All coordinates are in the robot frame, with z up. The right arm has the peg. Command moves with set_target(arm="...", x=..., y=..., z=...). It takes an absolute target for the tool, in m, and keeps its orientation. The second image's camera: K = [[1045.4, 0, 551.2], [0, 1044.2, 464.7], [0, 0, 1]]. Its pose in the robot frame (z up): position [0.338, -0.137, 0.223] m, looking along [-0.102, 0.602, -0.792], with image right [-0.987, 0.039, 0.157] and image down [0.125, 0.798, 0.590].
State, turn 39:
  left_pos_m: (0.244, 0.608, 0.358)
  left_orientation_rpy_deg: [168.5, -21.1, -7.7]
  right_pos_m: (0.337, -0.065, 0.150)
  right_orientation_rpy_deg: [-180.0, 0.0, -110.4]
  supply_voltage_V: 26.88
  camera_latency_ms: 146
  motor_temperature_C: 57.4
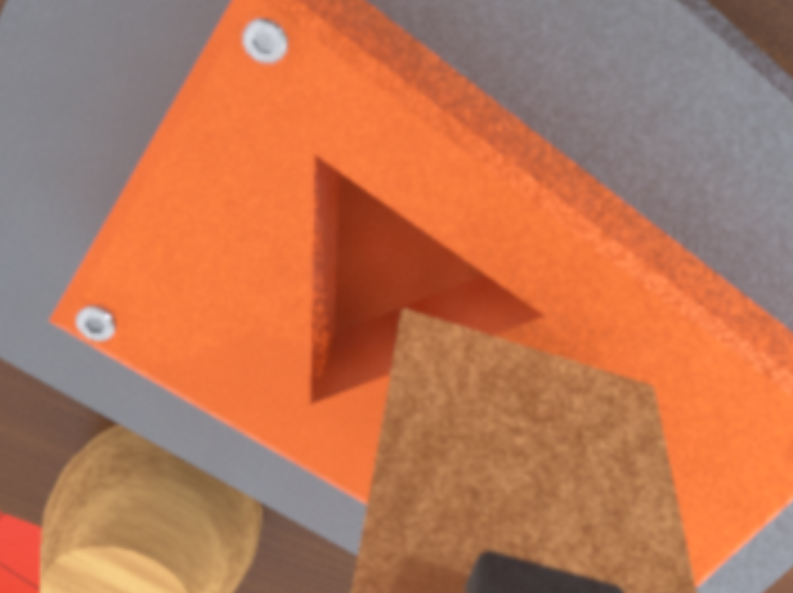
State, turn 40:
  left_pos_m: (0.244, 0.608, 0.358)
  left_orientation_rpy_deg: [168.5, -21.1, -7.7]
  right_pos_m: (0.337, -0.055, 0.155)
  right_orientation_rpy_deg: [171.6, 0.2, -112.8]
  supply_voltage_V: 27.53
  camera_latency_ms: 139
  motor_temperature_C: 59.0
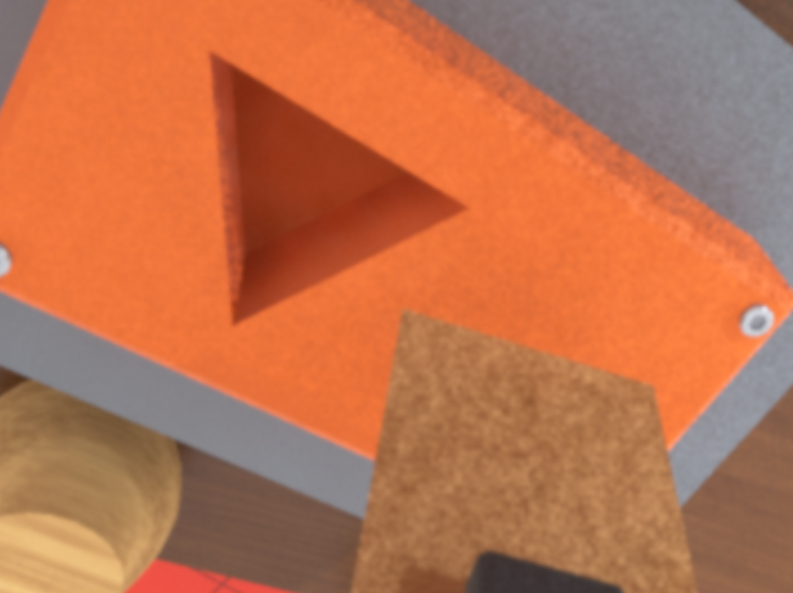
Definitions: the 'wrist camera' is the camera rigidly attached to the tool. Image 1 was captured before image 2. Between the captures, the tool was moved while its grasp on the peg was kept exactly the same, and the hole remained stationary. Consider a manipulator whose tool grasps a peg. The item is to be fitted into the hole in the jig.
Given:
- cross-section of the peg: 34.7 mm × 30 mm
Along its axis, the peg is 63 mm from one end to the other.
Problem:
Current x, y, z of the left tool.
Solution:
(0.244, 0.608, 0.358)

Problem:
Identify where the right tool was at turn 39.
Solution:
(0.337, -0.065, 0.150)

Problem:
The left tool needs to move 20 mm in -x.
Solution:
set_target(arm="left", x=0.224, y=0.608, z=0.358)
